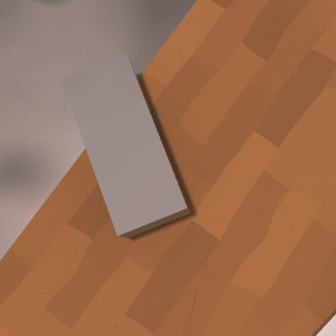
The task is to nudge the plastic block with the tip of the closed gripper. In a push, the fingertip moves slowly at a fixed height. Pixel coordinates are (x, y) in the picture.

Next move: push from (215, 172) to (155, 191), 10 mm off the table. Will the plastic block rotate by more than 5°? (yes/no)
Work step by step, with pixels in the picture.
In the picture, it goes mostly left.
The center of mass is at (127, 147).
The push's line passes below the center of mass.
Pushing left, below the center of mass, turns it clockwise.
Answer: yes
